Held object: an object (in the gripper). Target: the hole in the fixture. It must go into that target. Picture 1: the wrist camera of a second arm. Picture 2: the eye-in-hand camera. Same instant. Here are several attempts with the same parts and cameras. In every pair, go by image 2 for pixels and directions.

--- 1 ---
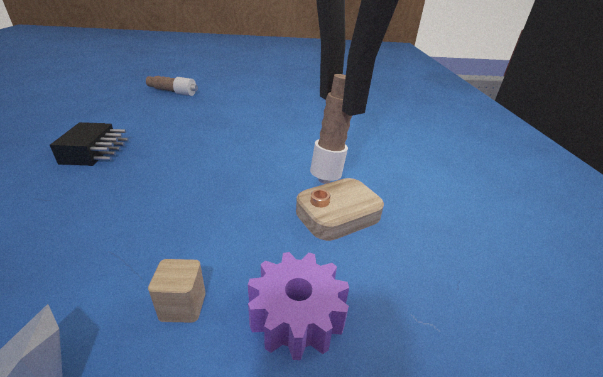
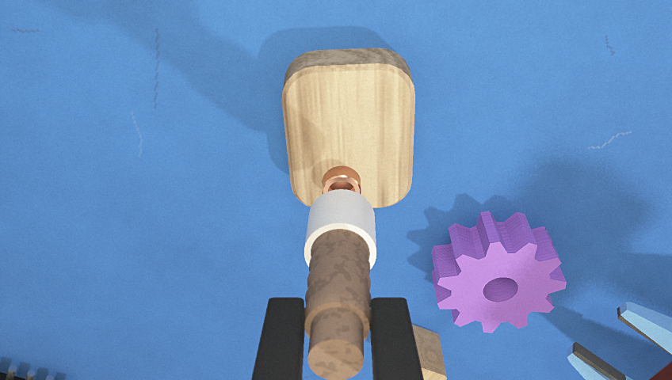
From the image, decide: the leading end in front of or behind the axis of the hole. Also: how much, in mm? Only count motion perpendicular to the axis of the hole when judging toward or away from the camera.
In front, 1 mm
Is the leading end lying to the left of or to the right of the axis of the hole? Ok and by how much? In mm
0 mm
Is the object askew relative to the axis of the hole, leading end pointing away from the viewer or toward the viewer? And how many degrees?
Away, 7°
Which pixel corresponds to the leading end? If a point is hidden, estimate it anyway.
x=342, y=208

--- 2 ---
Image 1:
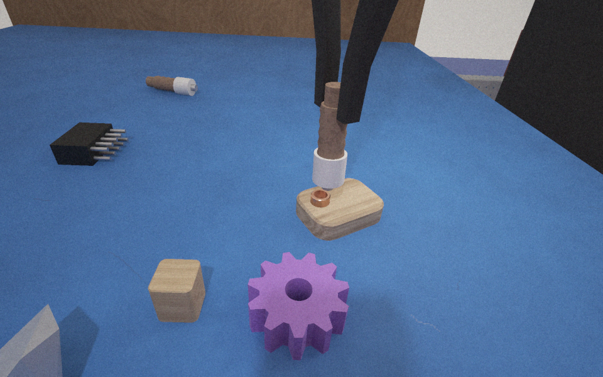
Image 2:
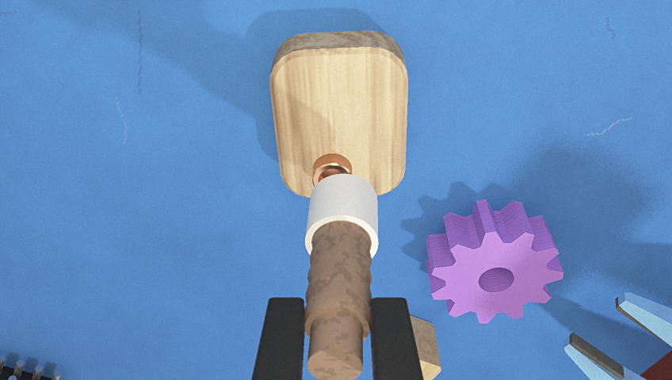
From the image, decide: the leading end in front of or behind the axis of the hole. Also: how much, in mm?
In front, 2 mm
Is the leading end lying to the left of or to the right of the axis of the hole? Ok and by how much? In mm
Right, 4 mm
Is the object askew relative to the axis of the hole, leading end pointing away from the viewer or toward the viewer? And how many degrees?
0°
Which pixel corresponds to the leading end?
x=344, y=189
